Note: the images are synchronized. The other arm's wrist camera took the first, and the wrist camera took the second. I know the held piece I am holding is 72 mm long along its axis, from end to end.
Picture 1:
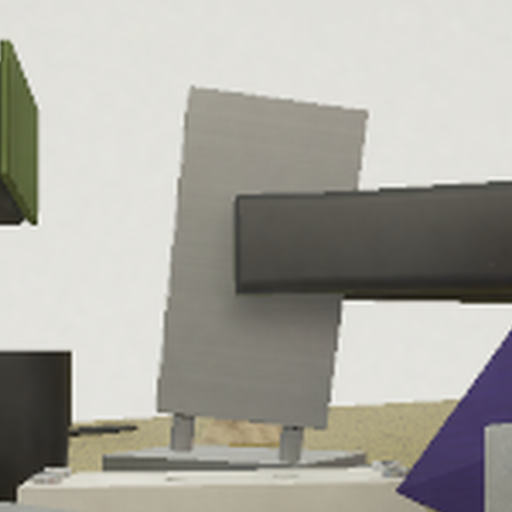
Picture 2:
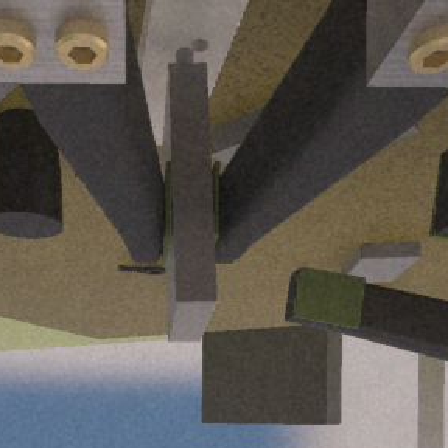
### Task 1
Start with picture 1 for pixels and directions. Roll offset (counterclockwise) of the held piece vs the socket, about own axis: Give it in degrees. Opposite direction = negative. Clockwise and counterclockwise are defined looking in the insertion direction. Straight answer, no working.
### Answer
6

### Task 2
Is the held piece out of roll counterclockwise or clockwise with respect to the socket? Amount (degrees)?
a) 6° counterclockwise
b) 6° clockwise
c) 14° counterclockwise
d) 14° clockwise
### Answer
a

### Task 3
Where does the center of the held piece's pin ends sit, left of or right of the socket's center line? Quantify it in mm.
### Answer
Right, 1.0 mm

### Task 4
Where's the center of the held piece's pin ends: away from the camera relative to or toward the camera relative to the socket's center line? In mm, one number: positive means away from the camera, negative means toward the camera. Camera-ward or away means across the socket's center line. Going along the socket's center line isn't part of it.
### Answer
3.0

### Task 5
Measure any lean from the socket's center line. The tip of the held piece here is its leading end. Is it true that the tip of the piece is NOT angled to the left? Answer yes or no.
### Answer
no

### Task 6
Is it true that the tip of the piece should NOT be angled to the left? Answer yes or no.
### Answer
yes

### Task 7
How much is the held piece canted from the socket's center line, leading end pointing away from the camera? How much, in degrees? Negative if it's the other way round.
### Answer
1
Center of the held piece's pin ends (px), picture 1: (234,456)
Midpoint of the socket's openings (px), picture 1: (230,478)
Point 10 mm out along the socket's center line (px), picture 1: (229,430)
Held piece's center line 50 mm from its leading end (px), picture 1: (263,214)
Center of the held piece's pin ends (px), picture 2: (181,84)
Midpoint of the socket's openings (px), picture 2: (190,72)
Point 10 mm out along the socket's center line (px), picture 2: (190,106)
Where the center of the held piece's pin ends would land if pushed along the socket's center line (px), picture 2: (181,69)
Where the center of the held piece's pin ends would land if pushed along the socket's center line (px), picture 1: (235,476)
